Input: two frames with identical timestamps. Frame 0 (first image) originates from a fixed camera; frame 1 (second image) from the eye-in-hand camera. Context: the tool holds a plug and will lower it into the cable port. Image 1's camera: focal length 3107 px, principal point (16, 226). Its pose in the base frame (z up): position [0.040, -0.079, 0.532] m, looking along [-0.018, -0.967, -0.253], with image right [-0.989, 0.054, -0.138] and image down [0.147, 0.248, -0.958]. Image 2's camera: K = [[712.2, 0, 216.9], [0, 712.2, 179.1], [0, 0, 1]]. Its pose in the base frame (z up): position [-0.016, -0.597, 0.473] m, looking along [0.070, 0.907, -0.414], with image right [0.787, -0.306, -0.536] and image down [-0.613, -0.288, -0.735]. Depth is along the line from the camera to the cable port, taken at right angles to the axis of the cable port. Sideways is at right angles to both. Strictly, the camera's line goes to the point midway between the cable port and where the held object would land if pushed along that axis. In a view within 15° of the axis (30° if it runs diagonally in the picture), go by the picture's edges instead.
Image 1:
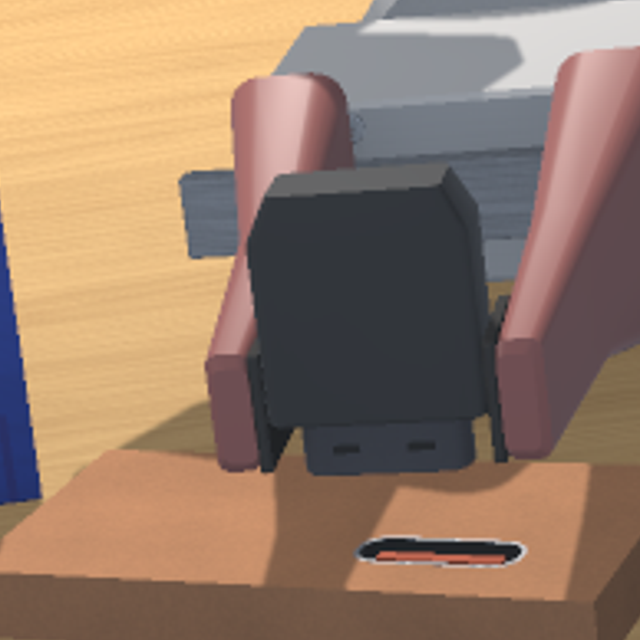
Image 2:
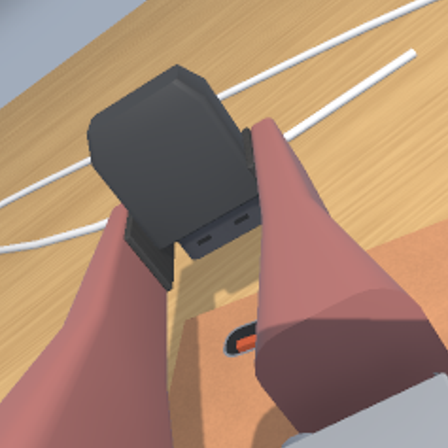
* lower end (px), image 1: (391, 463)
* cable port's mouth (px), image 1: (439, 551)
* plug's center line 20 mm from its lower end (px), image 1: (373, 317)
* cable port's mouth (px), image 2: (268, 330)
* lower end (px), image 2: (230, 232)
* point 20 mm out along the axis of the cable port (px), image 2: (220, 268)
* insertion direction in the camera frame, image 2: [0.54, 0.74, 0.41]
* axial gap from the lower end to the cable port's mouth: 18.1 mm
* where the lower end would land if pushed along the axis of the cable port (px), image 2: (271, 286)
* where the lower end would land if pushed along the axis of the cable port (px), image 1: (406, 593)
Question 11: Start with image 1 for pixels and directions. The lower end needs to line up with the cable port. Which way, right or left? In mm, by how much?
4.9 mm right
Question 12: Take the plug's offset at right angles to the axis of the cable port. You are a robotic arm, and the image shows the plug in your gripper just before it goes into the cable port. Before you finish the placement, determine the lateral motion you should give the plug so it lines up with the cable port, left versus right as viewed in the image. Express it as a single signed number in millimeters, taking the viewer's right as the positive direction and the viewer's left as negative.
+4.9 mm
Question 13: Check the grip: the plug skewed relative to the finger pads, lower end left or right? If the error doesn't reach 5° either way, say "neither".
neither
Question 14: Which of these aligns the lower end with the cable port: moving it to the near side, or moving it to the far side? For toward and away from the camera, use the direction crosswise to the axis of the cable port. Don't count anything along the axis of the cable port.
far side
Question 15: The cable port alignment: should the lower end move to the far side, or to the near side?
far side
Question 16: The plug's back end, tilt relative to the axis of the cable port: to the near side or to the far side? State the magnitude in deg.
1° to the near side
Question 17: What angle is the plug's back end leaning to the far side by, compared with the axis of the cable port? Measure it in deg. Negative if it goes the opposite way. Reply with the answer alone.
-1
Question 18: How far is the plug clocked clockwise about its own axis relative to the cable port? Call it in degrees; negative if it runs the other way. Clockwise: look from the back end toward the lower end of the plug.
-11
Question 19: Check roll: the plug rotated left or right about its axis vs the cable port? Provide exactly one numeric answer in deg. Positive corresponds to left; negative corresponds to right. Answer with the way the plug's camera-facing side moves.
-11
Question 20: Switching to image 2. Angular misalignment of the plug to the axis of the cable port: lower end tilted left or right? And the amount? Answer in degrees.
1° left
